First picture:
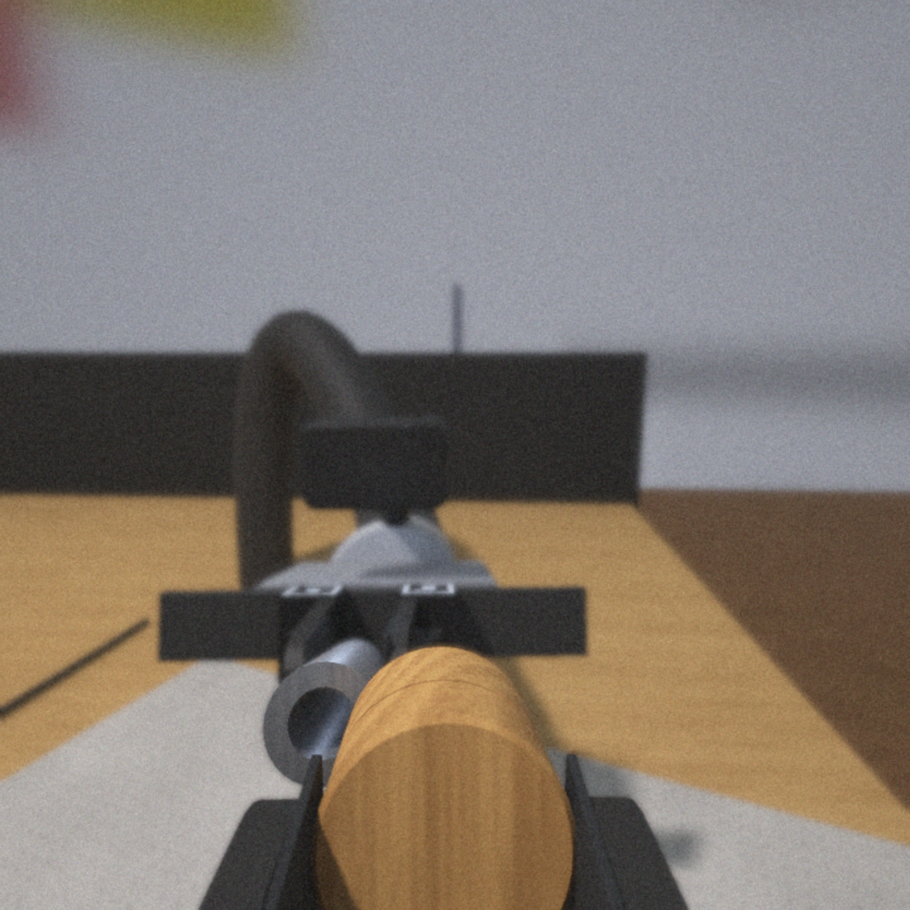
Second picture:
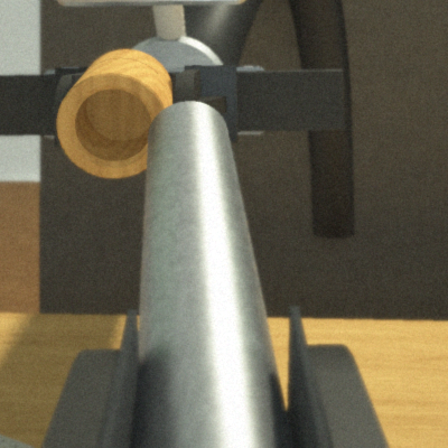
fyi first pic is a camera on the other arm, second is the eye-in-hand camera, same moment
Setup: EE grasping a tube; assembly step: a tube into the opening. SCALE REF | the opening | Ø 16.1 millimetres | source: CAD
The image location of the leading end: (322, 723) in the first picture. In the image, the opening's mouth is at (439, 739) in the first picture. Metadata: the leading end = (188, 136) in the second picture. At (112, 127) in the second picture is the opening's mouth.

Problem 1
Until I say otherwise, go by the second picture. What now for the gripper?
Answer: Tilt the tube's rear end 6.1 degrees left and 10.0 degrees closer to the camera, pivoting on its leading end. Move the tube 15 mm left and 4 mm farther from the camera. Then slide it straight in.
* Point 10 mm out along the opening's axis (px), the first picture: (438, 710)
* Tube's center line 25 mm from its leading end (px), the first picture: (338, 697)
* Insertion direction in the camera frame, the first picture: [0.05, -0.06, -1.00]
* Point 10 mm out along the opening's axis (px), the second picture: (104, 146)
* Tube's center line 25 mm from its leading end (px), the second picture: (195, 224)
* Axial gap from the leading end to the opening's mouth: 6 mm
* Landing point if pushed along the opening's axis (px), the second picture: (188, 125)
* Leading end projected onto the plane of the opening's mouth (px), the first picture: (313, 742)
